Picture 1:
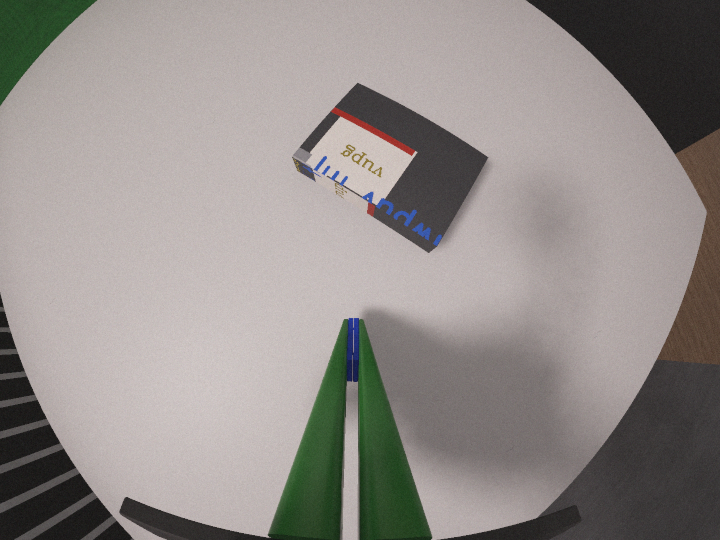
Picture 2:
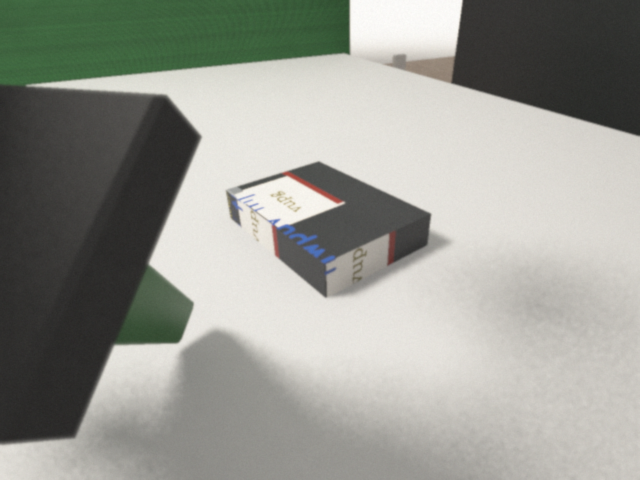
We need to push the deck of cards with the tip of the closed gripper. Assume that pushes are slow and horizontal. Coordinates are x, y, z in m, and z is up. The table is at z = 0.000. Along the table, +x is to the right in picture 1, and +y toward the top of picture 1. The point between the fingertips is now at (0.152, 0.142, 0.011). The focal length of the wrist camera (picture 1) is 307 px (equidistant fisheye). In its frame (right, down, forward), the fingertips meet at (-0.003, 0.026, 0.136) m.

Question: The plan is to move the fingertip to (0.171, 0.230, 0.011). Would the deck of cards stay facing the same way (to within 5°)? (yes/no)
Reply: yes
